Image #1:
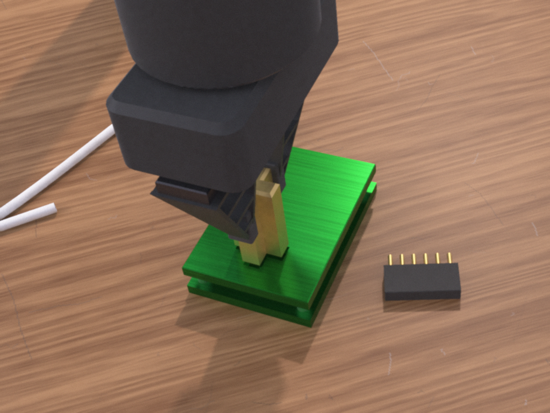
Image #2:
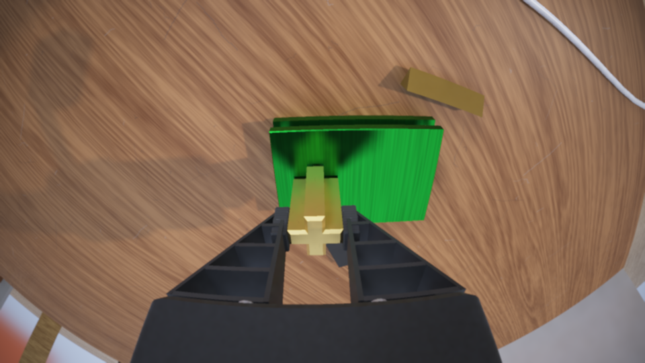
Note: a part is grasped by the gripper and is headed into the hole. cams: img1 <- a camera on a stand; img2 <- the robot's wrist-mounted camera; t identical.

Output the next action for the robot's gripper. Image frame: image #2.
It's lined up and straight, so guide it straight in.
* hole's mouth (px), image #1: (262,247)
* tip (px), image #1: (262,246)
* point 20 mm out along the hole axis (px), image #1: (256,216)
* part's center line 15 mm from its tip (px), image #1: (257,222)
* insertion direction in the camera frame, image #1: [0.11, 0.68, 0.72]
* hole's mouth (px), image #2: (316,182)
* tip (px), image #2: (316,183)
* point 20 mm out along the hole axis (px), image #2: (315,207)
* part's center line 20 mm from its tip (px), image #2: (315,209)
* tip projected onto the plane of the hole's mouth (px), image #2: (316,182)
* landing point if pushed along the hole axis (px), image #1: (262,247)
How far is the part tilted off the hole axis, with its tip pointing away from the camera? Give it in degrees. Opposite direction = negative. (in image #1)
-0.1
